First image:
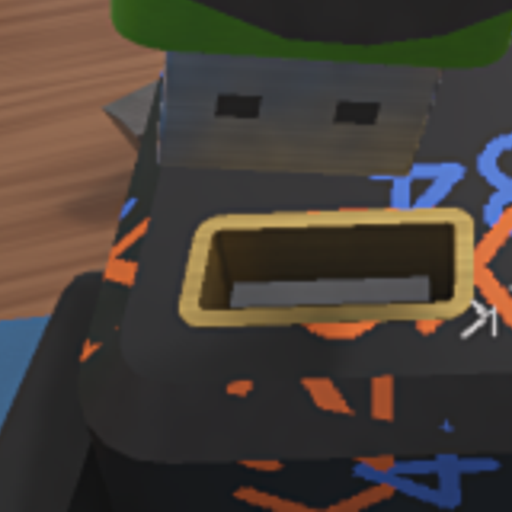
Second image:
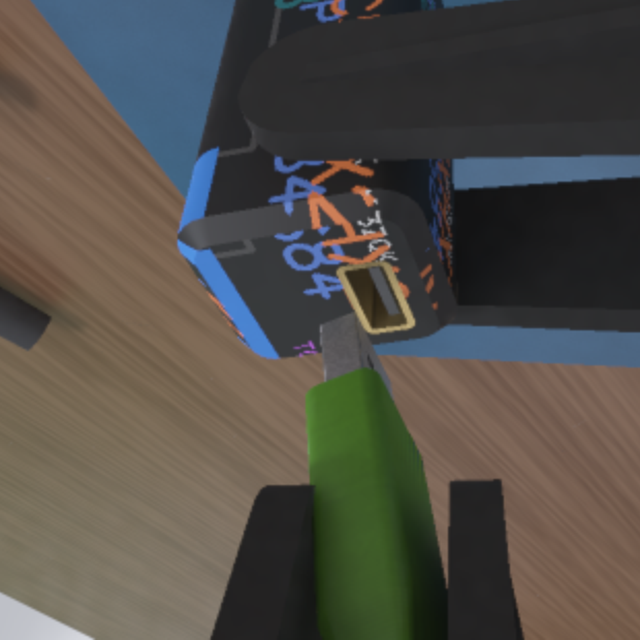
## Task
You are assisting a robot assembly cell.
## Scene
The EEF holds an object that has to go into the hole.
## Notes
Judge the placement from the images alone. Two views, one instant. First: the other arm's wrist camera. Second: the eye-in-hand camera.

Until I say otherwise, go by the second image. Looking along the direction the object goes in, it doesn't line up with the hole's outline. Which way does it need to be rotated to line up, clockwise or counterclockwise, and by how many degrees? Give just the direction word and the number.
clockwise 4
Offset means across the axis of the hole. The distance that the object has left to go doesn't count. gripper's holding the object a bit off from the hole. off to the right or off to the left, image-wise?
to the left
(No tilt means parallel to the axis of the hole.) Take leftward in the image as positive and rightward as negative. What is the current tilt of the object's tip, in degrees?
7°
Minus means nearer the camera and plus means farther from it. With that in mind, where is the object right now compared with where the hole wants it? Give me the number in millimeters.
+2.5 mm
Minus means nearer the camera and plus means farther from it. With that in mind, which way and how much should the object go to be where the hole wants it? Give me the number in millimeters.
-2.5 mm
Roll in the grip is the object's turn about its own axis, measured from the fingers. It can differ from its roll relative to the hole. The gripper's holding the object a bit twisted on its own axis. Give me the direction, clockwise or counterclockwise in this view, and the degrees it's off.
Counterclockwise, 17°
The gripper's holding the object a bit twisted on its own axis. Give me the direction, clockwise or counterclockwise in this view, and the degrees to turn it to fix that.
Clockwise, 17°
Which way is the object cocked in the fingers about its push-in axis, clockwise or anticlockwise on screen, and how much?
anticlockwise, 17°
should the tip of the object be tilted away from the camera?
no
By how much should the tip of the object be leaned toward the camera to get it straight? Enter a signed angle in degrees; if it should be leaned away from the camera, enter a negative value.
17°
